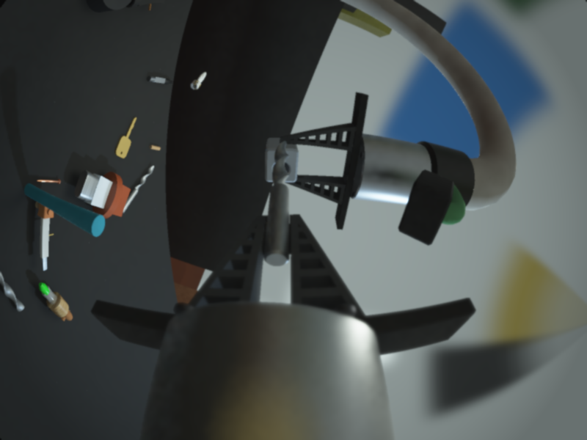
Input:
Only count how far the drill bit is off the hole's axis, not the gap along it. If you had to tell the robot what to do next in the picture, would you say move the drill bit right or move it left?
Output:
I'd say move it left.
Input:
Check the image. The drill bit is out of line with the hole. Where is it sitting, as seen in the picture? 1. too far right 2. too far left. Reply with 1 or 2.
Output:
1
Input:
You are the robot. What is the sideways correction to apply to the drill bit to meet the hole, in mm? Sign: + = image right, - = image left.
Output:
-2 mm
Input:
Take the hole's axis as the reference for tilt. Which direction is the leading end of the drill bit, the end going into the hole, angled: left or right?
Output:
right
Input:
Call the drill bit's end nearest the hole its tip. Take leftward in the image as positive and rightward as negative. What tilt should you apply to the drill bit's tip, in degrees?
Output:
3°
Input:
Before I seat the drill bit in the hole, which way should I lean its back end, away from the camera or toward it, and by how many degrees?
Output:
Toward the camera, by 7 degrees.
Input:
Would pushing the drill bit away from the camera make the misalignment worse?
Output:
No
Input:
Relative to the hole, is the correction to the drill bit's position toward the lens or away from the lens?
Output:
Away from the lens
